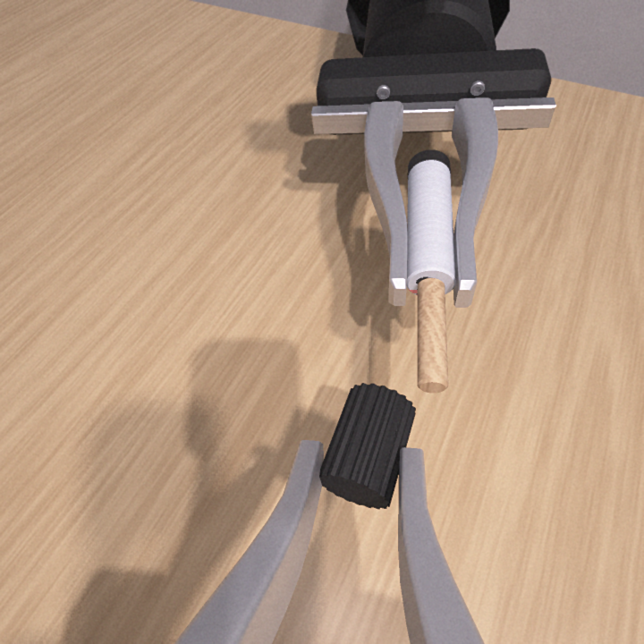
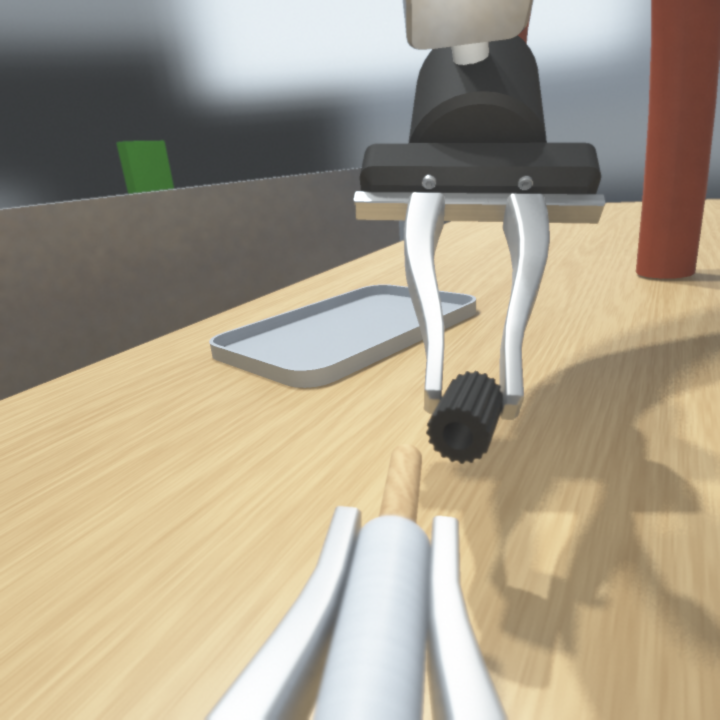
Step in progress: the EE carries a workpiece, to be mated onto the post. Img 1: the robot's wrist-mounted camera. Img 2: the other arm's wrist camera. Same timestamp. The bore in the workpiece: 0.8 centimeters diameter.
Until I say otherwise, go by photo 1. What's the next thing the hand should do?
Tilt the workpiece's tail end 14° right and 4° away from the camera, pivoting on its leading end. Shift the workpiece 12 mm right and 4 mm away from the camera. Then push it straight on.
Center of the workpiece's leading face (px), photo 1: [382, 402]
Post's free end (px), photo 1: [432, 387]
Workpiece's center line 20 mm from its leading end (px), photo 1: [356, 481]
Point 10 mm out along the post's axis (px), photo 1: [433, 425]
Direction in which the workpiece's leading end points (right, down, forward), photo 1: [0.35, -0.76, 0.54]
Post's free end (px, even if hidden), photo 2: [406, 456]
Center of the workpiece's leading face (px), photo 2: [457, 436]
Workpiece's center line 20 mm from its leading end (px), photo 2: [473, 400]
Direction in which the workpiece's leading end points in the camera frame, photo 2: [-0.39, 0.38, -0.84]
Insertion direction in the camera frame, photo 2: [-0.16, 0.35, -0.92]
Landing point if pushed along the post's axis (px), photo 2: [457, 448]
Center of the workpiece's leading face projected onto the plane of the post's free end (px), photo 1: [383, 379]
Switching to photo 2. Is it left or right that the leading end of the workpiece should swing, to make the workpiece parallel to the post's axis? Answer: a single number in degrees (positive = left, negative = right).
-14
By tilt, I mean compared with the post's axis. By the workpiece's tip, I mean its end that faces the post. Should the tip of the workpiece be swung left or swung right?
It should be swung right.
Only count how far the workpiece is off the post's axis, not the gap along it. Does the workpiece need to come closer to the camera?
No.
